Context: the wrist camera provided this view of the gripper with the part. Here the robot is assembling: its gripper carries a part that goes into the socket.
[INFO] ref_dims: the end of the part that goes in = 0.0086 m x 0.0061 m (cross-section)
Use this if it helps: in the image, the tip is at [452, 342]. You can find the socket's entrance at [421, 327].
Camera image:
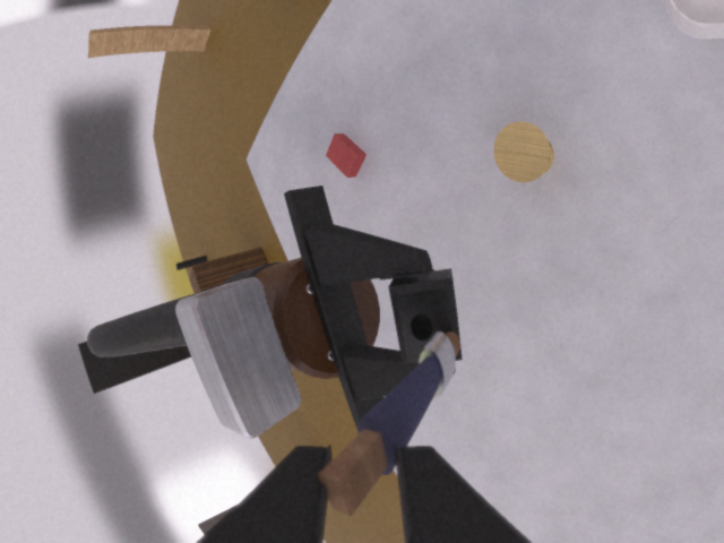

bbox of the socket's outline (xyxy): [410, 314, 432, 340]
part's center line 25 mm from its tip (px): [424, 384]
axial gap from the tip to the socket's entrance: 1.1 mm
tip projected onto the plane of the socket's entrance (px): [452, 341]
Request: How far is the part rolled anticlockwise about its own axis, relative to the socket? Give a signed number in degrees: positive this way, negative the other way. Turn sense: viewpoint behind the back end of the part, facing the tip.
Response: -0.4
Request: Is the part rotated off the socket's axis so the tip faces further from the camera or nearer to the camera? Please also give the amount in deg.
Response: nearer, 3.1°
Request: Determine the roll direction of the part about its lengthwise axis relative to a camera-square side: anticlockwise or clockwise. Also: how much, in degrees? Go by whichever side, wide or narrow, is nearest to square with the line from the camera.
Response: anticlockwise, 34.9°
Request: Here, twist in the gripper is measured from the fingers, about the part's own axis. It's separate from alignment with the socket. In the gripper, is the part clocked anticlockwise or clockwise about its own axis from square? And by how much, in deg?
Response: anticlockwise, 12.9°
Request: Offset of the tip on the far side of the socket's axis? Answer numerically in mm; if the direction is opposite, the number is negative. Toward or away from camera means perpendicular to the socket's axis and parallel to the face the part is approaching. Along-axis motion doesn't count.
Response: 4.7
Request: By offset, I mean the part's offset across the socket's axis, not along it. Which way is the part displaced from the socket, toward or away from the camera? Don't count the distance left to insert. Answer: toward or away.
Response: away
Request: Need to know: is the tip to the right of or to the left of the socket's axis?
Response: right
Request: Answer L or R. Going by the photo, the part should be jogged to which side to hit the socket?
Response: L
